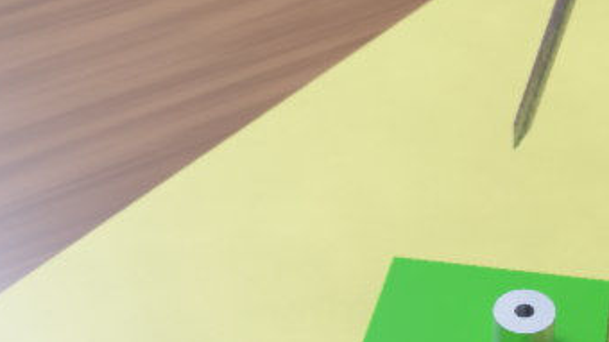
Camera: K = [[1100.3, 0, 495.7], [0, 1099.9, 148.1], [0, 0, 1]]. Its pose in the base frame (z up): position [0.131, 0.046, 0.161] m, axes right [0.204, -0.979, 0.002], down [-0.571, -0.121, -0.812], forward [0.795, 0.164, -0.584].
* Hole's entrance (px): (524, 310)
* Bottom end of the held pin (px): (513, 149)
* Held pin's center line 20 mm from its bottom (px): (554, 32)
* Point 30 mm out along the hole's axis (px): (528, 159)
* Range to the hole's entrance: 17.8 cm
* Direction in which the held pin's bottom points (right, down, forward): [-0.28, 0.82, 0.50]
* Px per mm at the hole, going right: 6.3
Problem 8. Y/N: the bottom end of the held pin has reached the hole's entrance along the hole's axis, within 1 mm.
No
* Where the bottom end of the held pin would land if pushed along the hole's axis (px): (512, 285)
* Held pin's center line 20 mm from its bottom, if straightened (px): (515, 32)
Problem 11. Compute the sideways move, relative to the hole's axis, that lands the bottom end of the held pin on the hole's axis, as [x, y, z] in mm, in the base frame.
[-5.4, -3.1, 0.0]
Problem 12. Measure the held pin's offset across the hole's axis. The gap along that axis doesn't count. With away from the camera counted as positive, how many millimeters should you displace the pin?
-5.9 mm
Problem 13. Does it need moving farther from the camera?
No.
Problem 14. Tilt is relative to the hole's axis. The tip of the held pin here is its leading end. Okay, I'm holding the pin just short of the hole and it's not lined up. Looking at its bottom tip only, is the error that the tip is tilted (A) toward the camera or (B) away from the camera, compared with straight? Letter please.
A
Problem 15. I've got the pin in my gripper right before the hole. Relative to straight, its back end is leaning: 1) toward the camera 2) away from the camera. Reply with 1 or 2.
2
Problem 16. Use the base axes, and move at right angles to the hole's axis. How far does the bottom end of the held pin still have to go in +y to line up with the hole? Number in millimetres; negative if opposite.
-3.1
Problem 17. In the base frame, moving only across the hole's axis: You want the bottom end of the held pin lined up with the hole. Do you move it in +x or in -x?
-x
